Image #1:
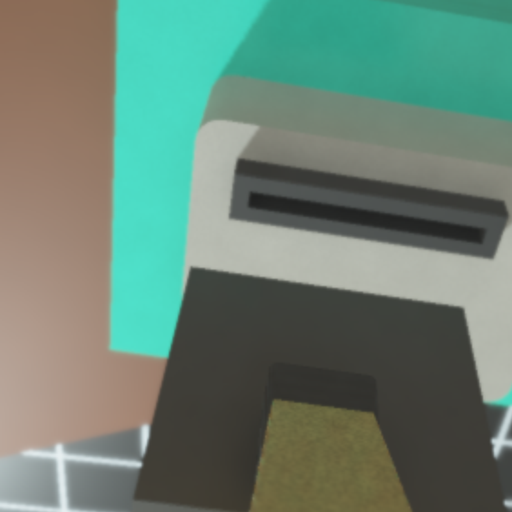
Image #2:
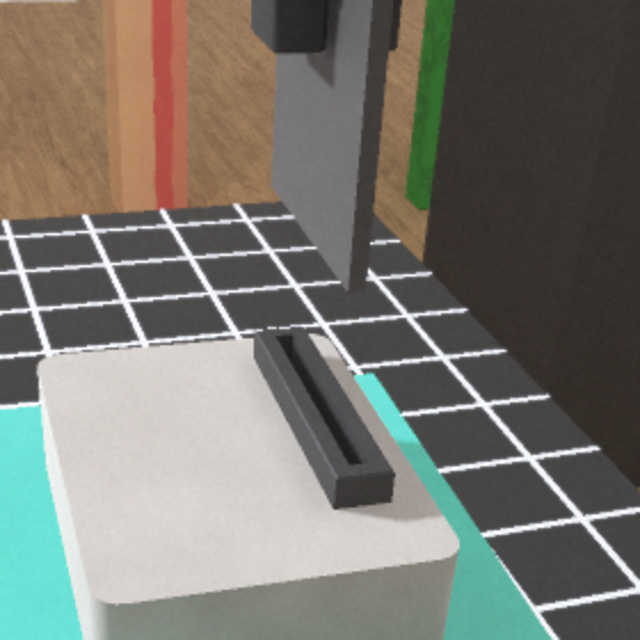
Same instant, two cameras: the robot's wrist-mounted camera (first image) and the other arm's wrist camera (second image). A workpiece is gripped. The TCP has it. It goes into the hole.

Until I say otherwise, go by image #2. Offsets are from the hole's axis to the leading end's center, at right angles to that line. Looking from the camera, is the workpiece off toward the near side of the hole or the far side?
Far side

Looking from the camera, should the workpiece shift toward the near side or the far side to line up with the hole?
Near side

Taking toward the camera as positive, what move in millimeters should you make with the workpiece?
8 mm

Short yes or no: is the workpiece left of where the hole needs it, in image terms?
Yes

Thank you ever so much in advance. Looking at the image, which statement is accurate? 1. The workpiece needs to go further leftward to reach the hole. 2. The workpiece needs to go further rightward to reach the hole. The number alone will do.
2

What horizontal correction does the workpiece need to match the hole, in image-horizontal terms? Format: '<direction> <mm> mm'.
right 3 mm
